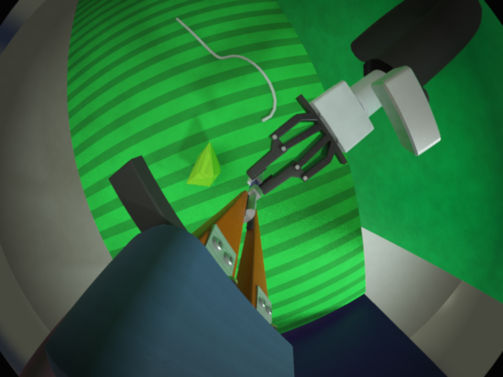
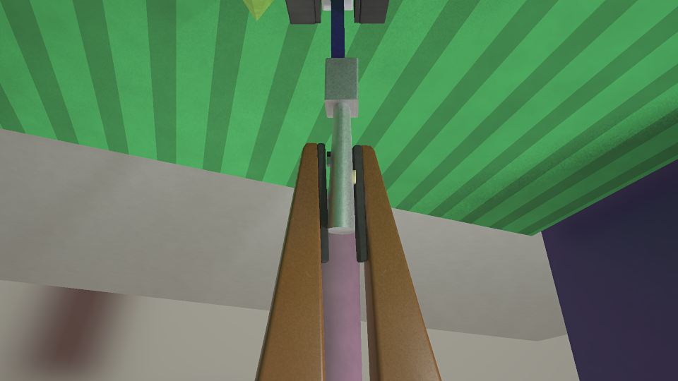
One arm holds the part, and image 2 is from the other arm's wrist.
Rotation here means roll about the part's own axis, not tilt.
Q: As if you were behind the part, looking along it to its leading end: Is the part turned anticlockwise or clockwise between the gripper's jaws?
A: anticlockwise
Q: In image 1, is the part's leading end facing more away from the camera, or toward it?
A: away
